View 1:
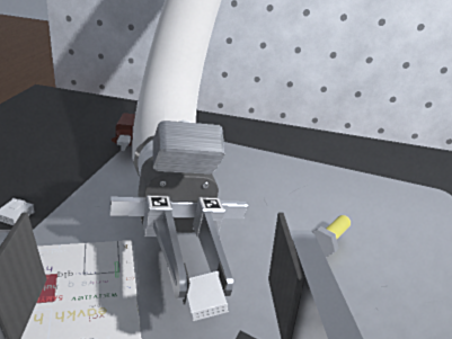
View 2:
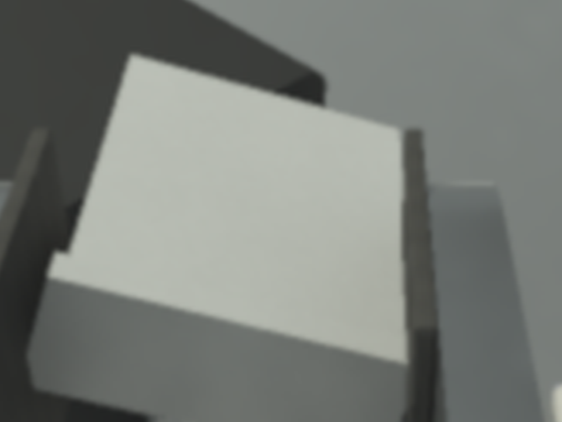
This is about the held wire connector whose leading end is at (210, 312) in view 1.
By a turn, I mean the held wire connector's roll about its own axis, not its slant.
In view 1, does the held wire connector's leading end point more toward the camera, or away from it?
toward
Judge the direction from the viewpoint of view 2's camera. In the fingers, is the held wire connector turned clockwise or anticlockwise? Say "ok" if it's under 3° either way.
clockwise
